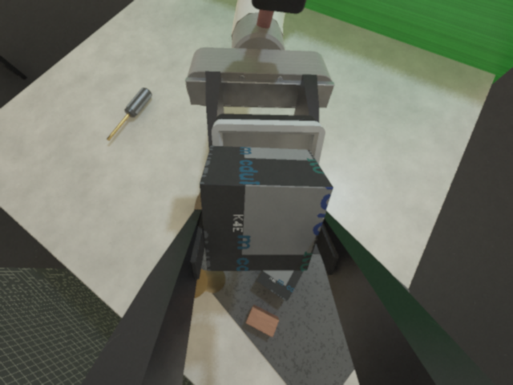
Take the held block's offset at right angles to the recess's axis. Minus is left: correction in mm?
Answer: 6.4 mm
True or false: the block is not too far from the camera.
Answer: True
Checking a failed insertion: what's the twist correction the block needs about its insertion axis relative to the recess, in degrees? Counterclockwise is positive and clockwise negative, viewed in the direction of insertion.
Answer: 2°
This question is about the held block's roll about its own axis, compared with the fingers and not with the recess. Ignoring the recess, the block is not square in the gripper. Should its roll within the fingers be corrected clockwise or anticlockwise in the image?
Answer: Anticlockwise
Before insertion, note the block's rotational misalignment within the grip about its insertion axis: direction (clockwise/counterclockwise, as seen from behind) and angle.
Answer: Clockwise, 2°
